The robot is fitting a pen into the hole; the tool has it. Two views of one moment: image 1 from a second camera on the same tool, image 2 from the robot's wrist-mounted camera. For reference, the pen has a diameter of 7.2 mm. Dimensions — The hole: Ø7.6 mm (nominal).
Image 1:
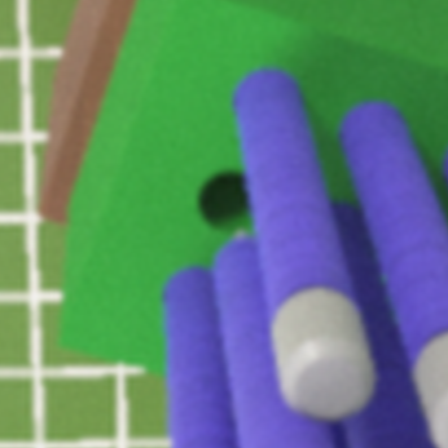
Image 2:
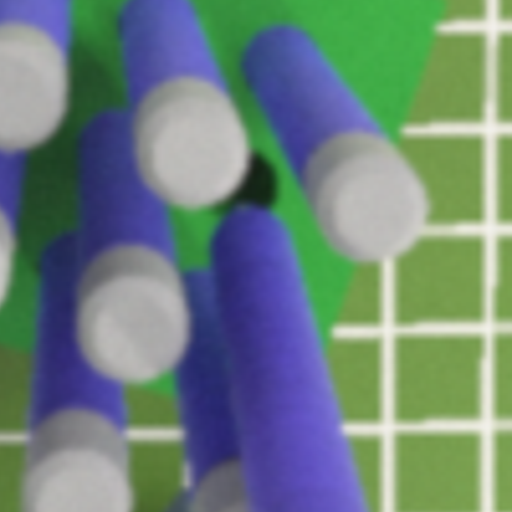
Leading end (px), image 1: x=241, y=233
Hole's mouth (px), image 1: x=231, y=201
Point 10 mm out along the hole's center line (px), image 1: x=236, y=239
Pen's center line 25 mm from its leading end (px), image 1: x=259, y=321
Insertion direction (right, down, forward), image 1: [-0.02, -0.34, 0.94]
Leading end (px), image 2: x=240, y=205
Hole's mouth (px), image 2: x=240, y=186
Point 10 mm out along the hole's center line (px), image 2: x=248, y=209
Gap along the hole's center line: 8.5 mm
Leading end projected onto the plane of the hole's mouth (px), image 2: x=233, y=186
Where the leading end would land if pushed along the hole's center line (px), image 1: x=236, y=201

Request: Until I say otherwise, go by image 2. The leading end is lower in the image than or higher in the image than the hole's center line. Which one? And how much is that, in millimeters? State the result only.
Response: 0.0 mm

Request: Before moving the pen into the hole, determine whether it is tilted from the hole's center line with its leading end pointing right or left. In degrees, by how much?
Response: 0 degrees

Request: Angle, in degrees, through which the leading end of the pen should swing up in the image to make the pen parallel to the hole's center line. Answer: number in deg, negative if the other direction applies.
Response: -6

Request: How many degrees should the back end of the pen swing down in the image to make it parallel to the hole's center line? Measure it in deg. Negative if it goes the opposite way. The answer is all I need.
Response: -6

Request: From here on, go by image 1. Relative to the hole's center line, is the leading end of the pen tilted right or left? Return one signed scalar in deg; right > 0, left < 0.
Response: -1
